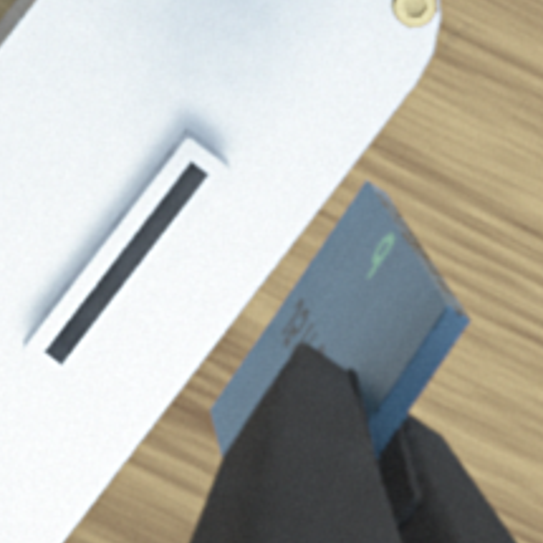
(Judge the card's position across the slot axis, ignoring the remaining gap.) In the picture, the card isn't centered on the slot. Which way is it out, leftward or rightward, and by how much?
Rightward, 15.3 mm

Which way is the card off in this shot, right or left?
It's off to the right.

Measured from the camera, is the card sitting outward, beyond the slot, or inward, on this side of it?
Inward

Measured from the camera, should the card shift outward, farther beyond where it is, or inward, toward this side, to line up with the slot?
Outward

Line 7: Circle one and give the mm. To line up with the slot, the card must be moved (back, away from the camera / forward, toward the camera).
Back, away from the camera, 2.5 mm

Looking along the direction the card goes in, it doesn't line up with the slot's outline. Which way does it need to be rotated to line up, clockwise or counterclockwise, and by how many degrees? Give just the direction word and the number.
clockwise 3

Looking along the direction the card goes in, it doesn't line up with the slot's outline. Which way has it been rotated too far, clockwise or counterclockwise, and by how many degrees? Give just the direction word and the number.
counterclockwise 3

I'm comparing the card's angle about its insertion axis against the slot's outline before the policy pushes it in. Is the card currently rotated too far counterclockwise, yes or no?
Yes.

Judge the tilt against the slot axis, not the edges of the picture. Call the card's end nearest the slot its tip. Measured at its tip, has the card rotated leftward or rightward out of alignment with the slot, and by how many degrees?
Leftward, 3°
